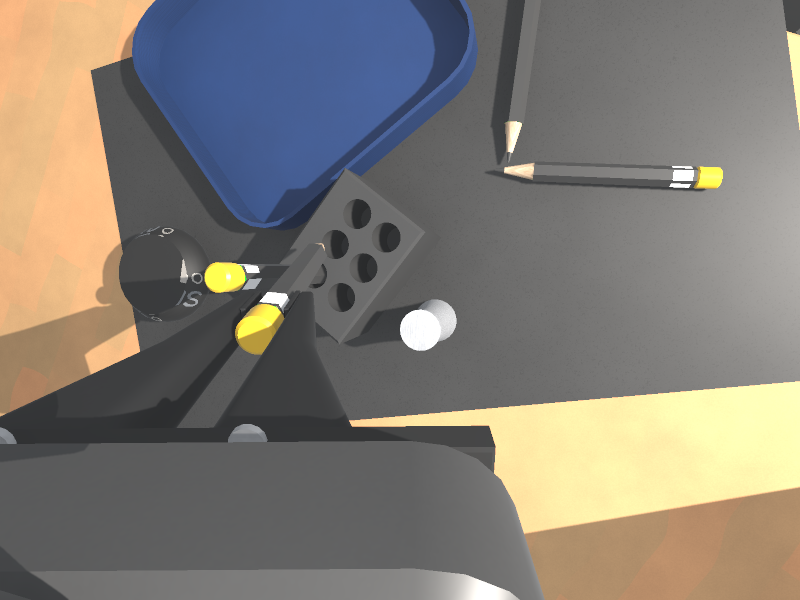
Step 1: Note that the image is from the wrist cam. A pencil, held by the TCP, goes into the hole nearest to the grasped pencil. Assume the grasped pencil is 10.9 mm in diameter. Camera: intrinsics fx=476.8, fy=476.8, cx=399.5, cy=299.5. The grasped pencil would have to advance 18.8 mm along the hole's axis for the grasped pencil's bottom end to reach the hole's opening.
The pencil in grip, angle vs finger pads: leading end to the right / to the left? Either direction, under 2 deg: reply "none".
none
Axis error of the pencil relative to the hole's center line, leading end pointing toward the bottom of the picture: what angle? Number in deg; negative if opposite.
-13
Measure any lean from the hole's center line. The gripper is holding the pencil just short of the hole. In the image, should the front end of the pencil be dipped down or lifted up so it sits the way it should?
down
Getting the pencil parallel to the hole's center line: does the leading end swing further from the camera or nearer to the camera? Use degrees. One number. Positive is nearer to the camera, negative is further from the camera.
16
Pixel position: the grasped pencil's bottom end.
(322, 244)
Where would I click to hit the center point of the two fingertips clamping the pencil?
(280, 305)
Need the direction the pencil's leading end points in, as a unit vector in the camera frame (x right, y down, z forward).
[0.00, -0.32, 0.95]
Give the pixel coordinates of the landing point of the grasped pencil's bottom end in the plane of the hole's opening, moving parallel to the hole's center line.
(336, 245)
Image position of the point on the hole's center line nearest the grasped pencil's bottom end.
(320, 242)
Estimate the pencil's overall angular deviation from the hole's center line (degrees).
20 deg
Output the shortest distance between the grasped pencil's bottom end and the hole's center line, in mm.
1.2 mm
